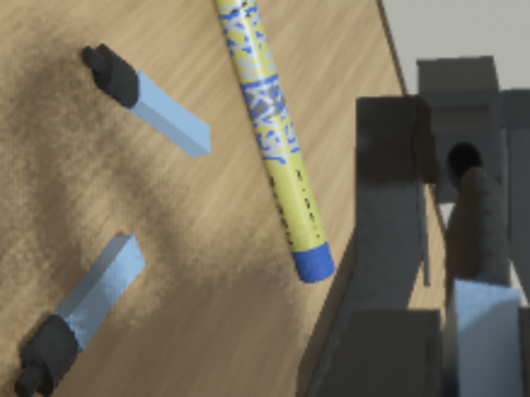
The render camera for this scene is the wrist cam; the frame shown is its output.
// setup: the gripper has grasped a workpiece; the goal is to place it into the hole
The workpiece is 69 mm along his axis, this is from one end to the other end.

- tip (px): (473, 183)
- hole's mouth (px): (464, 167)
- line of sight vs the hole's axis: 21°
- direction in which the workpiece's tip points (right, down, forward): [0.00, -0.62, 0.79]
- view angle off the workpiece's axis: 35°
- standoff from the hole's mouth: 8 mm
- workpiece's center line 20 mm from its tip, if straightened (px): (482, 257)
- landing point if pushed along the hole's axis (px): (471, 160)
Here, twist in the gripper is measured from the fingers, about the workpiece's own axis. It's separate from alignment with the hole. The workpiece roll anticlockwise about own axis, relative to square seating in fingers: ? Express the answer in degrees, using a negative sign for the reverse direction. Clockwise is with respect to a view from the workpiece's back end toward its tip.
-14
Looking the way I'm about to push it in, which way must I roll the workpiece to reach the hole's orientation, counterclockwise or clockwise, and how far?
Counterclockwise, 14°.
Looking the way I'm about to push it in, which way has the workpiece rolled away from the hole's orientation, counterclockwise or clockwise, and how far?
Clockwise, 14°.
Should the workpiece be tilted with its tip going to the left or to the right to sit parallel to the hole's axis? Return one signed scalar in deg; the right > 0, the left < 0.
-3
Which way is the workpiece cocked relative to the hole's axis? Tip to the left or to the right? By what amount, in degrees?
3° right
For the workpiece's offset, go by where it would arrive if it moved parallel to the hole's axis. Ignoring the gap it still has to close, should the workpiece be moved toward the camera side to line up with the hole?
No
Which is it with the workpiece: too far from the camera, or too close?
Too close to the camera, 1 mm.
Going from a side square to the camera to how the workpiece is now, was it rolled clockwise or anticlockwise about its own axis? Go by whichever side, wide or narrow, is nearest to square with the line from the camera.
clockwise
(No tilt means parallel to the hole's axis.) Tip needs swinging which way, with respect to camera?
Away from the camera.
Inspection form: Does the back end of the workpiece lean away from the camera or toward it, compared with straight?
The back end leans 13° away from the camera.
